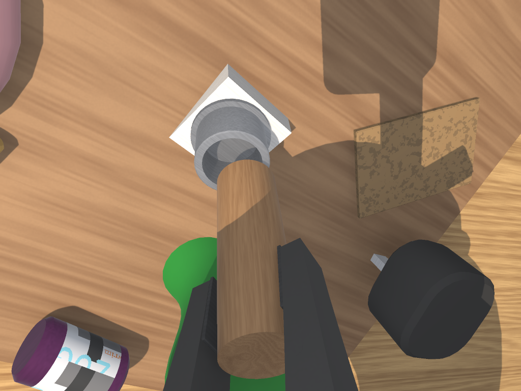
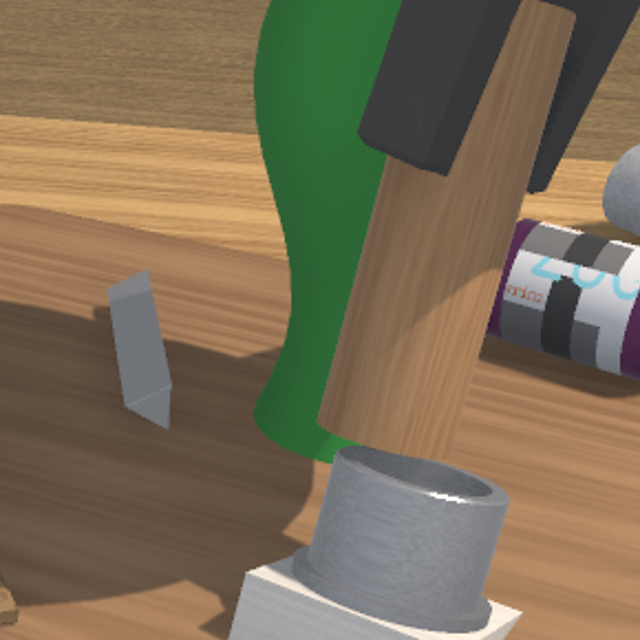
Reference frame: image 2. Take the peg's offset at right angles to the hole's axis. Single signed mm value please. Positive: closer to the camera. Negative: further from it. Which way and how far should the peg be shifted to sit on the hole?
3.6

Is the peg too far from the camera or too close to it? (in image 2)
Too far from the camera, by 3.6 mm.

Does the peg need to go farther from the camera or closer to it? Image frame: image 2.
Closer to the camera, by 3.6 mm.

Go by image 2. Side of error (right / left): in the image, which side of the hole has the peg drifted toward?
Left

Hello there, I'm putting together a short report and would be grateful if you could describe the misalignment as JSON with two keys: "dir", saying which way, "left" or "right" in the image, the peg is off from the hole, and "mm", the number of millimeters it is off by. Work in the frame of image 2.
{"dir": "left", "mm": 6.8}

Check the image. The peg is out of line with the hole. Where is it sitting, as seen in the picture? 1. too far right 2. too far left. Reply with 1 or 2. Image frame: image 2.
2
